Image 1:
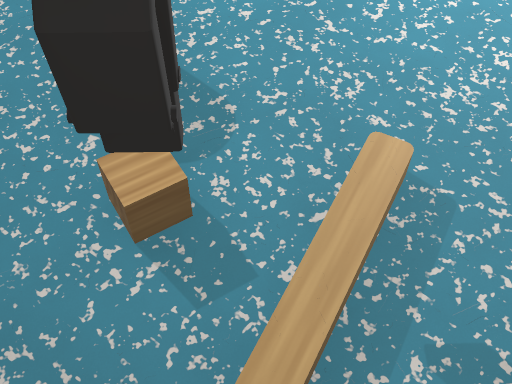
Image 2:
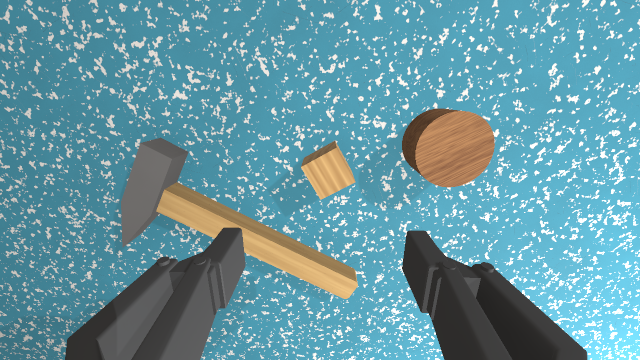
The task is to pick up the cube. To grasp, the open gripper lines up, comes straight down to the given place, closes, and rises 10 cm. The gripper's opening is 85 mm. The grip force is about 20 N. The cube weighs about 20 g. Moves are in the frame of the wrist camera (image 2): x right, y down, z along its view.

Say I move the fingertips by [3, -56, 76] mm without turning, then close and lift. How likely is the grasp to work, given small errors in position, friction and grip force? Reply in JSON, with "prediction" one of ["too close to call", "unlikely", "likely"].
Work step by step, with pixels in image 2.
Open fingertips: [275, 156] and [377, 157]
Their height above the table: 20 mm
Way in: clear.
The fingers overlap it by 12 mm from their tips.
Width at the pads: 40 mm
Once gripped, the pads press on it about 10° from head-on.
Weight: about 20 g
Center of mass: [328, 169], 10 mm horizontally from the middle of where it's gripped
The pads can hold that.
Answer: {"prediction": "likely"}

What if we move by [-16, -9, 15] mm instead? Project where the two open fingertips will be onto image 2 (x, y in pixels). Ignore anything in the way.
[224, 225] and [368, 228]

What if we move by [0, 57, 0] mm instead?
[244, 355] and [403, 359]
